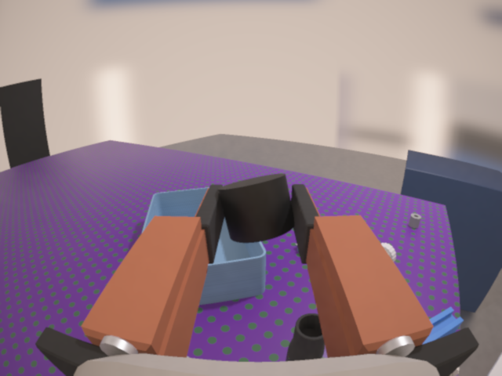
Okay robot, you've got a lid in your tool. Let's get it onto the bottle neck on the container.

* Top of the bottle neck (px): (312, 325)

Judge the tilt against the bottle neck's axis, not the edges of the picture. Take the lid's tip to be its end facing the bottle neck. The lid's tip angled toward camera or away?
toward

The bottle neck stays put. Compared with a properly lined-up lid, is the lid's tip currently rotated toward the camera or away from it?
The tip is rotated 11° toward the camera.

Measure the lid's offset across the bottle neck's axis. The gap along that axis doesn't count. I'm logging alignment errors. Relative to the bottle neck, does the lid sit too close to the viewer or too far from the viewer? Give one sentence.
It sits too close to the viewer.

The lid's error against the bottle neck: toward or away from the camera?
Toward
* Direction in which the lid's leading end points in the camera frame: [0.22, 0.97, 0.12]
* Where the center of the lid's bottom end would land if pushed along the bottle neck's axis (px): (260, 336)

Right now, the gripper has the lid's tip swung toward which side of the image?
Right
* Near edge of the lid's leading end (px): (253, 242)
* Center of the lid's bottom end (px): (262, 230)

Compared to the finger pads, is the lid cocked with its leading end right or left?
Right
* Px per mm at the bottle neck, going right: 1.6
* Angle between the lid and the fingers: 105°
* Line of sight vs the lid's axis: 73°
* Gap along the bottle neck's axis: 77.5 mm
